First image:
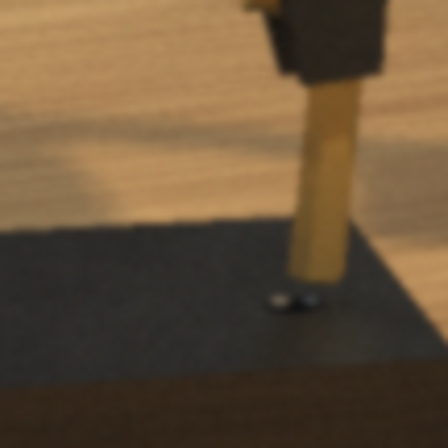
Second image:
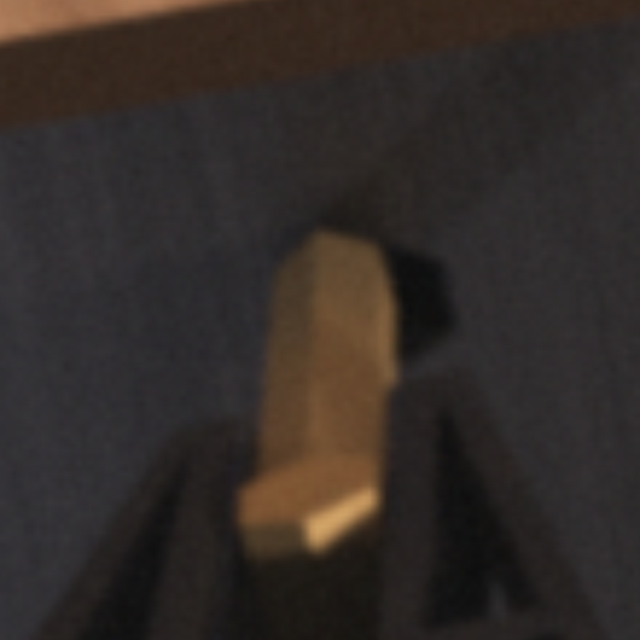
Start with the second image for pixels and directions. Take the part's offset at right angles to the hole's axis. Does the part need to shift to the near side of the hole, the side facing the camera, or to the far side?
far

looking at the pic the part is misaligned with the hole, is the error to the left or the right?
to the left

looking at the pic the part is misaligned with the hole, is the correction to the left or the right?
to the right

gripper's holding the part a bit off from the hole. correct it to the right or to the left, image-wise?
to the right

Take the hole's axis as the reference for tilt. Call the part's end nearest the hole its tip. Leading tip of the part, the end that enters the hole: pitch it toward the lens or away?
Toward the lens

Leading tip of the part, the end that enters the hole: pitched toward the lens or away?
Away

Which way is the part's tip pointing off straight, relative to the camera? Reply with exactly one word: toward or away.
away
